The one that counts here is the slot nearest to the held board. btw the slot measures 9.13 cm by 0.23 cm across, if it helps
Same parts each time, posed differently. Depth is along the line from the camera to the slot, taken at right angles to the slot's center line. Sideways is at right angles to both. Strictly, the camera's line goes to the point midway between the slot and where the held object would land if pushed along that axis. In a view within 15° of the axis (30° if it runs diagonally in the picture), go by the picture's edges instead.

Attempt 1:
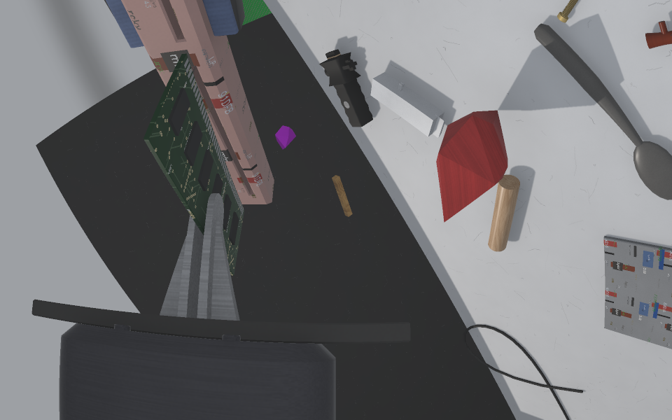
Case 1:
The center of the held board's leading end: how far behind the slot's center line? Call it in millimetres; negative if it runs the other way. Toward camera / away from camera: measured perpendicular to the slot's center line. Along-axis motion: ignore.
-9.6
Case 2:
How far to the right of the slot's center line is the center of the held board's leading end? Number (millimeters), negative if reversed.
-3.4
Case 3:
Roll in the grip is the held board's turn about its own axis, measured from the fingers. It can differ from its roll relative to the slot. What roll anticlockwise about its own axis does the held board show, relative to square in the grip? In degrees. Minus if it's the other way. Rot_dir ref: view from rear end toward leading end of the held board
0
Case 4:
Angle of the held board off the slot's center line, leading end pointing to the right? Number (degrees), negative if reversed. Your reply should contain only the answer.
3
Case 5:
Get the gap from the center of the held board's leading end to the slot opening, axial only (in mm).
8.3 mm

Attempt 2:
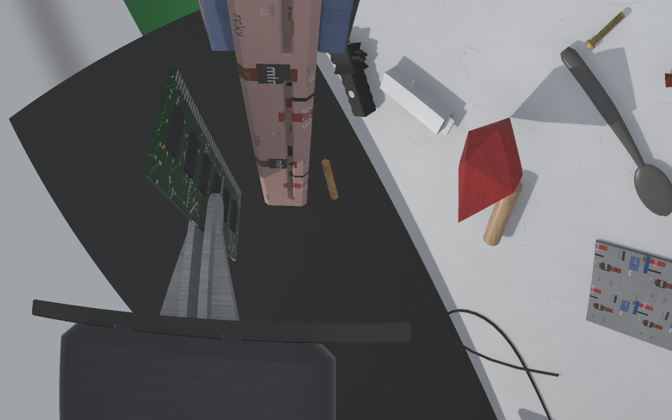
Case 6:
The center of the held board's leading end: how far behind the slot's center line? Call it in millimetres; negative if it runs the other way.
-6.3
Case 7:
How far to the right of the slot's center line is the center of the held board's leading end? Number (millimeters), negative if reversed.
-28.7
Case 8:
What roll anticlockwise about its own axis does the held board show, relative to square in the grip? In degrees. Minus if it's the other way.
-1
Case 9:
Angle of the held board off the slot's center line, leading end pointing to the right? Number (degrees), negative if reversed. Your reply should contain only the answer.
0
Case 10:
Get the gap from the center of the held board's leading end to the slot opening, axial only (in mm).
2.1 mm

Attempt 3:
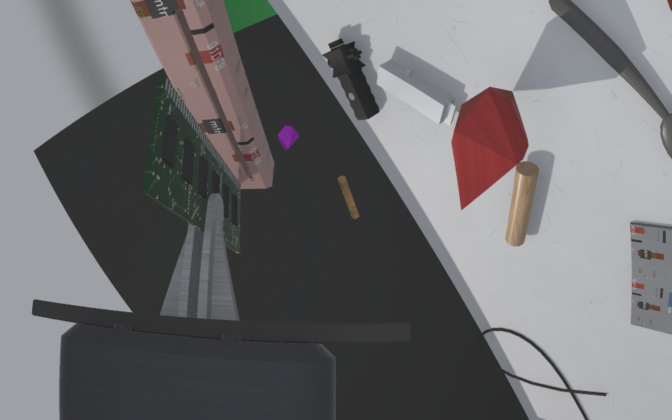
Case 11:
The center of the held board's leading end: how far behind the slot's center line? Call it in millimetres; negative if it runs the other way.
7.9
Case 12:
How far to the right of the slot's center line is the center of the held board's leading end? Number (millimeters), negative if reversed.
-1.0
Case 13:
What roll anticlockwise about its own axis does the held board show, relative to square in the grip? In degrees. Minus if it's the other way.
0
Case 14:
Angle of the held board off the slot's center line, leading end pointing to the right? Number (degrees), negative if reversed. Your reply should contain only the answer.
-8
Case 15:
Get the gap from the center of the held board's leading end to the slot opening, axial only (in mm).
8.8 mm

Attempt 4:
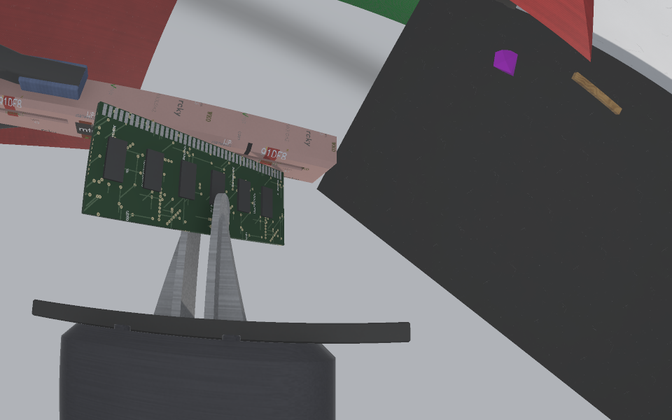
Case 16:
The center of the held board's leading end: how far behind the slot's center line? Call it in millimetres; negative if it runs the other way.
-16.2
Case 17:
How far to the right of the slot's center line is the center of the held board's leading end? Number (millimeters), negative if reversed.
2.9
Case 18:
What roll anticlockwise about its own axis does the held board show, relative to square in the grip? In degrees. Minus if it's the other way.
29
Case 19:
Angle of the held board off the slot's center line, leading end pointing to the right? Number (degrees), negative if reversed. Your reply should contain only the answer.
-5
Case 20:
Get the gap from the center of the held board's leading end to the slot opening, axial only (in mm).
6.5 mm

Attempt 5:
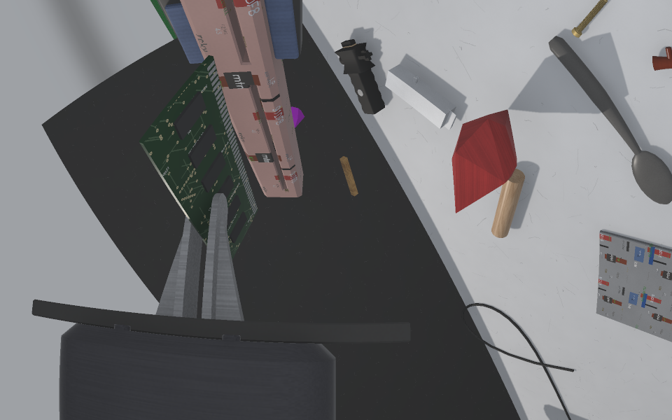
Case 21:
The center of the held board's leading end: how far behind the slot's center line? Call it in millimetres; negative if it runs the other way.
-22.5
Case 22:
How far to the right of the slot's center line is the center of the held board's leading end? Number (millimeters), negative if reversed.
-13.6
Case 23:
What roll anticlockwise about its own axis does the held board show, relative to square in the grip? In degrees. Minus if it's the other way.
-2
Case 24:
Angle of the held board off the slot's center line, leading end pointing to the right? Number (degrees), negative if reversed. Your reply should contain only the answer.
21
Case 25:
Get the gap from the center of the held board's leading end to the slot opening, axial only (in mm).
13.9 mm

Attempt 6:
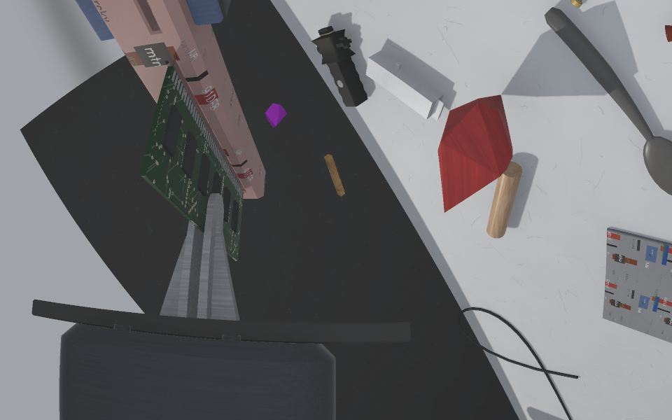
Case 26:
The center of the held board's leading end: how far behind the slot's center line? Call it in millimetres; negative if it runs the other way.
0.0
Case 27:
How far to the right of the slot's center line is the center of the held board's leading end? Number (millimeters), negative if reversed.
0.0
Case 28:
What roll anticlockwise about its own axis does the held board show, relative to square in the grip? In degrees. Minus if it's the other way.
0
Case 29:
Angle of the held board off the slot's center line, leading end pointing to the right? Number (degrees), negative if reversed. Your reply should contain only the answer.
0
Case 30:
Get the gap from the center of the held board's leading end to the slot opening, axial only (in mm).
1.1 mm

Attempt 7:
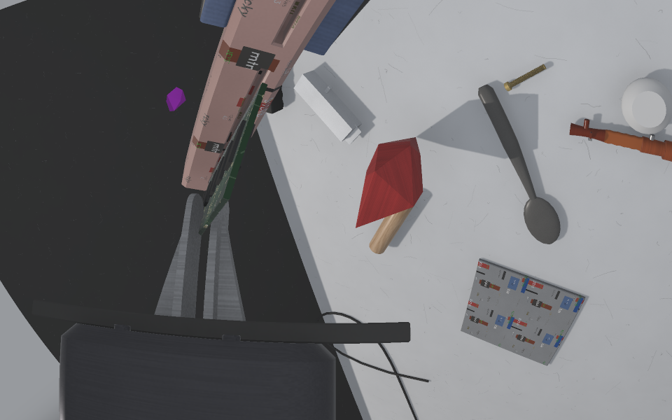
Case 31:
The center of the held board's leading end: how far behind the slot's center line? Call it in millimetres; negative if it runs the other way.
-7.9
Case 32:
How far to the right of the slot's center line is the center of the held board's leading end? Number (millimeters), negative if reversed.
0.1
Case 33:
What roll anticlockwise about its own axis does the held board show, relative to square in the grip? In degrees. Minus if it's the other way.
-27
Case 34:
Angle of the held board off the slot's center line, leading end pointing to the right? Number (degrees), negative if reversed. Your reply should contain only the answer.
10
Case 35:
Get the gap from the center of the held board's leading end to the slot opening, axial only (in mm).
6.2 mm

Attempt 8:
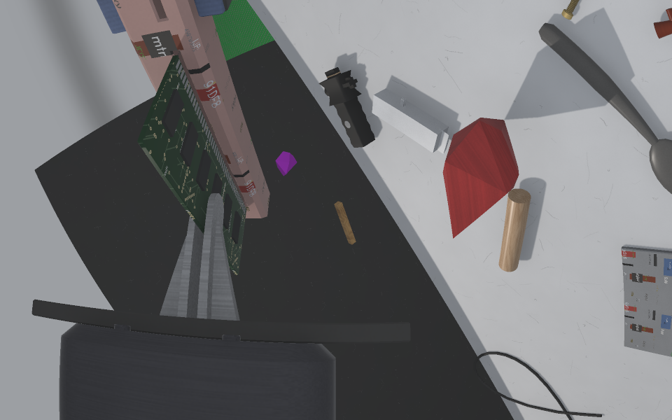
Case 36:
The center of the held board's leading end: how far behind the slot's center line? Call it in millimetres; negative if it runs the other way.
0.3
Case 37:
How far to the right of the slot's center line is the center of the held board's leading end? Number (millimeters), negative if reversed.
0.1
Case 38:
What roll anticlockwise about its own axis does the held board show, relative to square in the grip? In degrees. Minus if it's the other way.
2
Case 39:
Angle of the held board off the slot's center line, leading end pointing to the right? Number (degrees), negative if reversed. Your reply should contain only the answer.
0
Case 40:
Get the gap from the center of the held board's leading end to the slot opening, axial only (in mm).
0.7 mm
